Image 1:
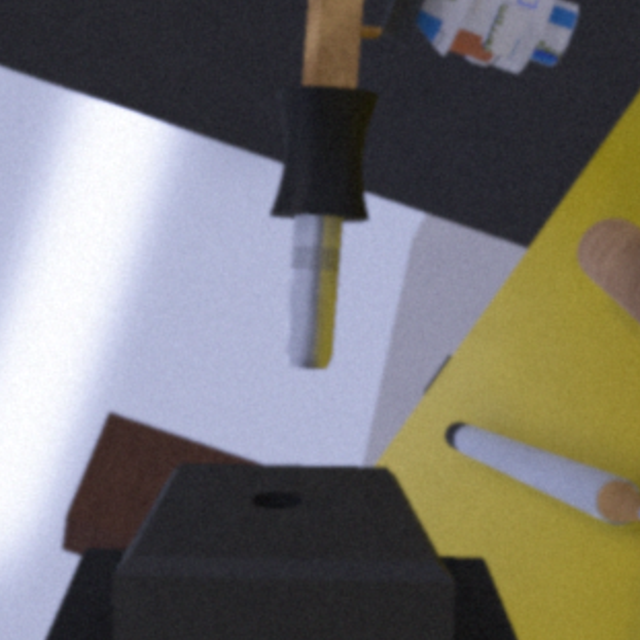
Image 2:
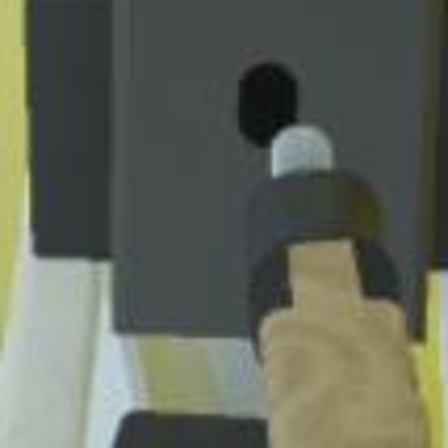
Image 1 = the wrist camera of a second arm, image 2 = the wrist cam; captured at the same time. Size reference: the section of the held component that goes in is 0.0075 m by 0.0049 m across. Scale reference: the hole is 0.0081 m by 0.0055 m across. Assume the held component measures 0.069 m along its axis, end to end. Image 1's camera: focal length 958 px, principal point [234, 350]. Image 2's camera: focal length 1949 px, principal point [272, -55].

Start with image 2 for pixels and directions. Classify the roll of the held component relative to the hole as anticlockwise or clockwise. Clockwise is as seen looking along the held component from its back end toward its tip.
Anticlockwise
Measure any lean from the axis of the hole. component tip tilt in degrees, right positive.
-3
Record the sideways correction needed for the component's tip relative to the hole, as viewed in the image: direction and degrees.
Right, 3°
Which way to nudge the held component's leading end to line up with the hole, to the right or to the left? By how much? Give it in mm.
3.1 mm left
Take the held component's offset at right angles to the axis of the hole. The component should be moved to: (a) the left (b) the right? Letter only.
a
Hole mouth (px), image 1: [277, 500]
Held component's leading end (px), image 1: [307, 366]
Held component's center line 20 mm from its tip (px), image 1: [321, 181]
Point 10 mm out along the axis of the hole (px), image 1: [278, 410]
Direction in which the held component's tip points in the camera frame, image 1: [-0.07, 0.99, 0.08]
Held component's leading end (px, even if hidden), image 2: [301, 163]
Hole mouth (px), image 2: [267, 105]
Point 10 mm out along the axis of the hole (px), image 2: [265, 143]
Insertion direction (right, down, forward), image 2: [0.02, -0.24, 0.97]
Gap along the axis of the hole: 14.9 mm
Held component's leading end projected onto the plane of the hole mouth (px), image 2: [302, 105]
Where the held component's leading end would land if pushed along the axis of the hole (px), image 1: [305, 500]
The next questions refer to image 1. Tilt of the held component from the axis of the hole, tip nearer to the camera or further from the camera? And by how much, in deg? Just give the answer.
0°
